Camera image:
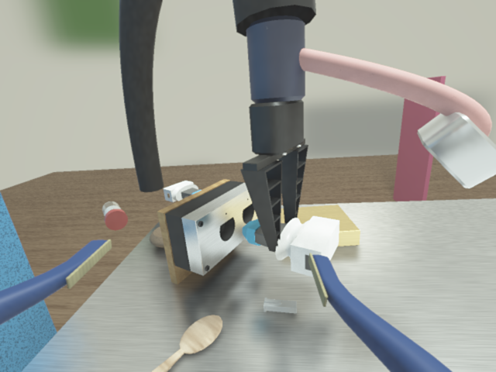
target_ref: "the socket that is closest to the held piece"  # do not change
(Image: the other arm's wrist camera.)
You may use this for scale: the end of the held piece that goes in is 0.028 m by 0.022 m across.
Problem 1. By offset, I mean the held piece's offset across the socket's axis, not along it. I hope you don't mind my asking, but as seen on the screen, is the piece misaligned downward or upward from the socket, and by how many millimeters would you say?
Upward, 4.1 mm

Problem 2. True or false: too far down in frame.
False

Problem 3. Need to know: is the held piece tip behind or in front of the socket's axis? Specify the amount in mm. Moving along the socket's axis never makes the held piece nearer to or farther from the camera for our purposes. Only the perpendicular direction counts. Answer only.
in front, 5.4 mm

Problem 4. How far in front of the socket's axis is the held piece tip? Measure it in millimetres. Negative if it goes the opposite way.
5.4
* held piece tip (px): (246, 228)
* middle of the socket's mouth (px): (227, 228)
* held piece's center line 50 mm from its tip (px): (291, 238)
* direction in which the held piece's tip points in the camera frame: [-0.85, -0.11, 0.51]
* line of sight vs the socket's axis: 56°
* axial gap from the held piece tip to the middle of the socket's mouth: 26.2 mm
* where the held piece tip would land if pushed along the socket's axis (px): (225, 223)
